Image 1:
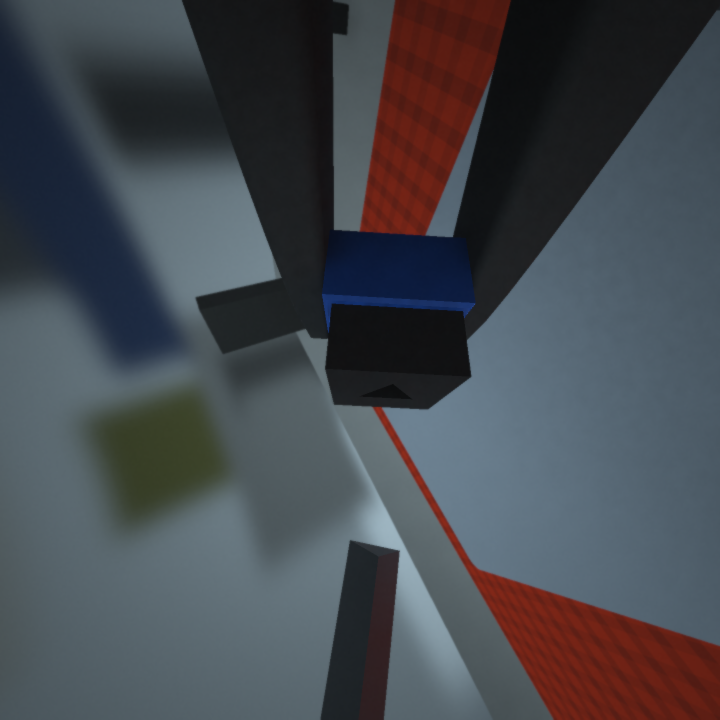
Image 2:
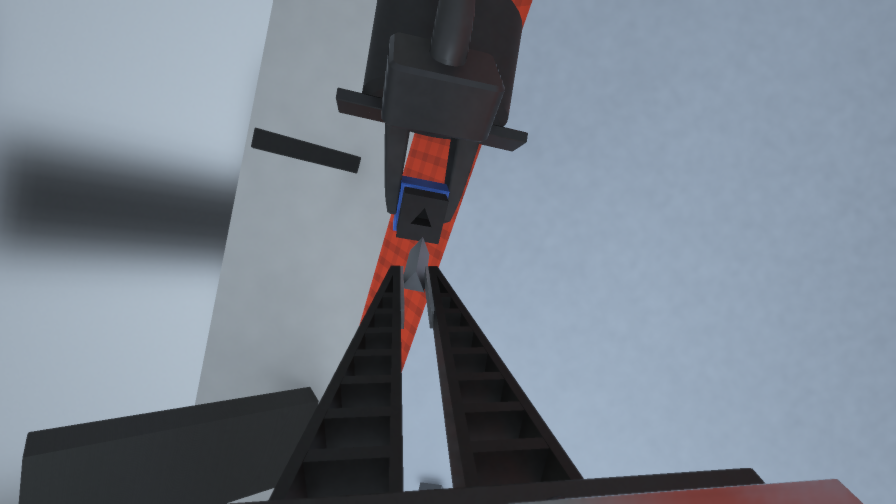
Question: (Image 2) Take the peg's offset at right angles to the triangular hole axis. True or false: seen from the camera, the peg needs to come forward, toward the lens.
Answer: True
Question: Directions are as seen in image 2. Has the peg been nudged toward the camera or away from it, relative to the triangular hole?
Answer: Away from it
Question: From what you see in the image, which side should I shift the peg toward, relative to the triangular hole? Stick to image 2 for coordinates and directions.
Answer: The right
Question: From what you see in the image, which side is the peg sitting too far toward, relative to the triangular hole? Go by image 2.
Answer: The left
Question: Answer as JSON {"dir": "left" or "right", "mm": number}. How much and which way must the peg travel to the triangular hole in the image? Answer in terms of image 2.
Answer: {"dir": "right", "mm": 2.5}
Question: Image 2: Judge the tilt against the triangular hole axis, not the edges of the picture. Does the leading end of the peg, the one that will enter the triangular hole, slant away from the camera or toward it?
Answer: away
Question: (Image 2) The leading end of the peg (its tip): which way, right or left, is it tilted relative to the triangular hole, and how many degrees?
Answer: Right, 7°
